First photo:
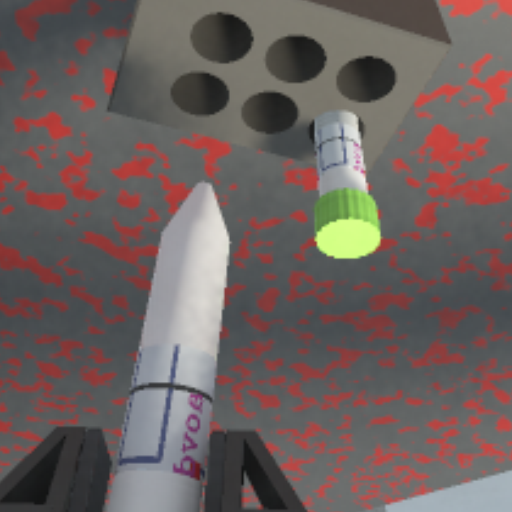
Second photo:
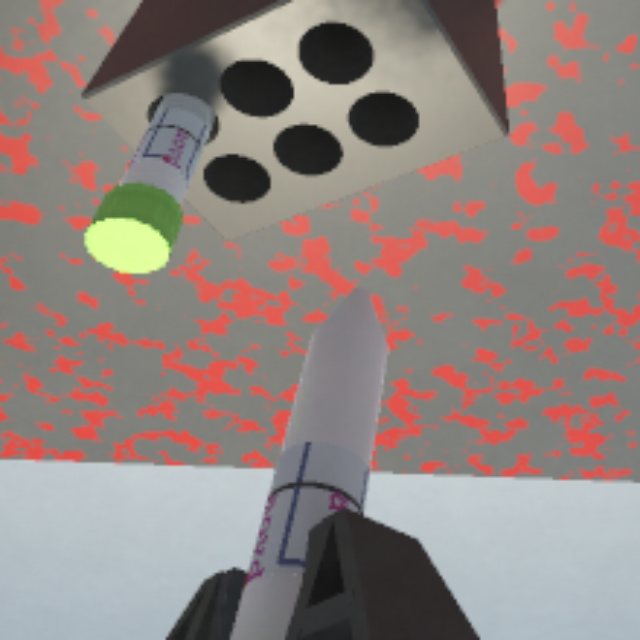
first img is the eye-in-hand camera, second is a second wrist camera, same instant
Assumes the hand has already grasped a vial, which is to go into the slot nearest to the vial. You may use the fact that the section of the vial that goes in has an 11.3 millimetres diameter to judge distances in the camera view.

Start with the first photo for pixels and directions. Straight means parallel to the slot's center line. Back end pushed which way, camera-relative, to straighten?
Toward the camera.

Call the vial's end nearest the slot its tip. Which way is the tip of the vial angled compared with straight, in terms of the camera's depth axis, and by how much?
Toward the camera, 7°

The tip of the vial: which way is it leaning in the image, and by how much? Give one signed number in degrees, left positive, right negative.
-2°

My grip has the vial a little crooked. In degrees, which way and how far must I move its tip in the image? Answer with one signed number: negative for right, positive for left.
2°

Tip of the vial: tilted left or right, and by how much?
Right by 2°
